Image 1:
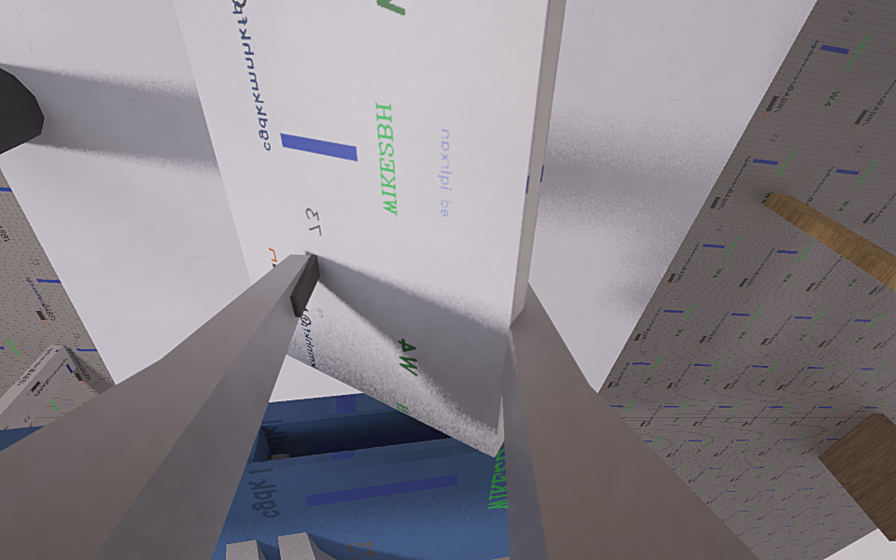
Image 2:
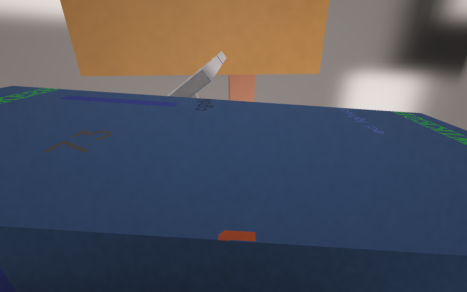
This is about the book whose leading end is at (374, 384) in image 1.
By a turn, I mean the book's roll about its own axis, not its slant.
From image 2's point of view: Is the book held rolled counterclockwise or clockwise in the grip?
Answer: counterclockwise
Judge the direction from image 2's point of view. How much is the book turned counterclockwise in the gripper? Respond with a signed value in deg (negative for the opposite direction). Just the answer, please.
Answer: 28
